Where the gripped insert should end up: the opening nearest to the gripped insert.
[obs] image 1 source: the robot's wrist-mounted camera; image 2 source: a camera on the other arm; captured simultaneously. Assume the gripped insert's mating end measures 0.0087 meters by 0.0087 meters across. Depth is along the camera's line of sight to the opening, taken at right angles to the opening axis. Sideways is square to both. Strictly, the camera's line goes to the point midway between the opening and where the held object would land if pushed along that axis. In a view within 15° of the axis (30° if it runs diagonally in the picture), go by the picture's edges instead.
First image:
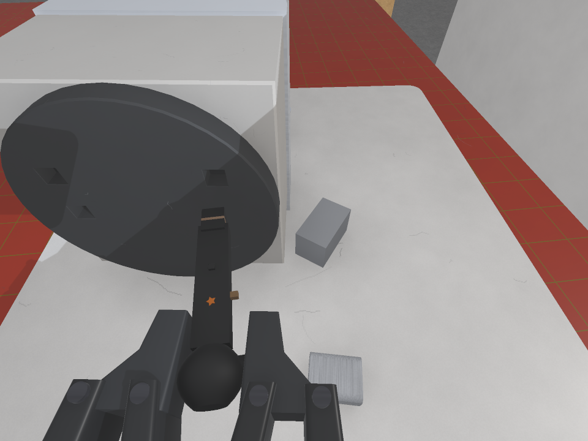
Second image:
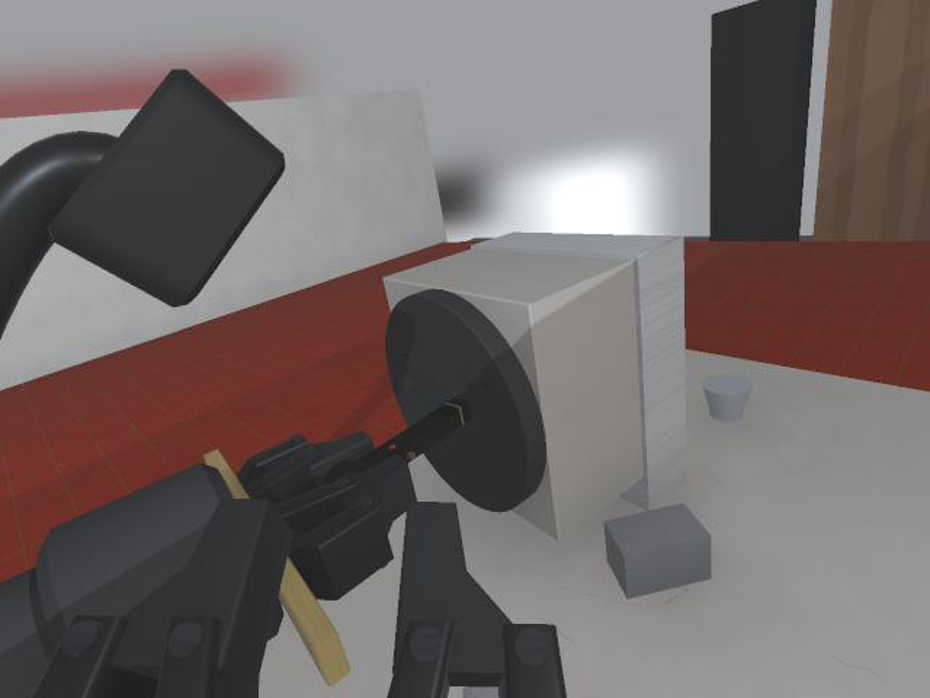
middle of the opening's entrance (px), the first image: (215, 178)
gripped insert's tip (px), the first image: (215, 214)
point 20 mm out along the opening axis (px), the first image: (205, 215)
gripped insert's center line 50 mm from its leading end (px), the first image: (212, 338)
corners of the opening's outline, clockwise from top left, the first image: (201, 169), (224, 170), (228, 186), (206, 186)
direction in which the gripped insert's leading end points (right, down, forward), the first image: [-0.15, -0.76, 0.63]
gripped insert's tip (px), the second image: (462, 408)
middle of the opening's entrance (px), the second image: (480, 379)
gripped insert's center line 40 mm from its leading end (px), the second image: (393, 455)
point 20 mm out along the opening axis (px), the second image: (444, 397)
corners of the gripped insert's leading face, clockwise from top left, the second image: (454, 397), (468, 401), (471, 418), (457, 414)
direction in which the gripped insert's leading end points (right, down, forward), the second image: [0.67, -0.38, 0.64]
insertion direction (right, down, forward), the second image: [0.78, -0.35, 0.52]
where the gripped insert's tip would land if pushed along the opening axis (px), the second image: (484, 396)
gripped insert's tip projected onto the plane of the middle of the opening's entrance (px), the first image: (220, 192)
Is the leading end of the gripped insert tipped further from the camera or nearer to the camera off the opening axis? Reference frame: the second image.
further
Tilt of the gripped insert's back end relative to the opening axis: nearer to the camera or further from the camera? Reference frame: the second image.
nearer
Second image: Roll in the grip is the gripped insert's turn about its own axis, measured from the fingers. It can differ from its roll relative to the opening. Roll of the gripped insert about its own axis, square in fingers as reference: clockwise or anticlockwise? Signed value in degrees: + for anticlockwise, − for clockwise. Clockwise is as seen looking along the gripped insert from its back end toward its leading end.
0
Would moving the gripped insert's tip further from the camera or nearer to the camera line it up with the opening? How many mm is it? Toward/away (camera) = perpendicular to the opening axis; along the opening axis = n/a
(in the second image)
nearer, 4.0 mm
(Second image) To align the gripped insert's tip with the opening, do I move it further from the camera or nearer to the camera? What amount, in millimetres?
nearer, 4.0 mm
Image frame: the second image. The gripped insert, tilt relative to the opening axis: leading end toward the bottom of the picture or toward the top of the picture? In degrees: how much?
up, 5°
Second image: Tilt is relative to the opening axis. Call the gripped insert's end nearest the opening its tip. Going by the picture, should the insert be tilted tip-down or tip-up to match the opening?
tip-down
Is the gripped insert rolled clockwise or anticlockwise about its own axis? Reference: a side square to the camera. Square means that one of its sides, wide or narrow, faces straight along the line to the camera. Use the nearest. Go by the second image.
clockwise
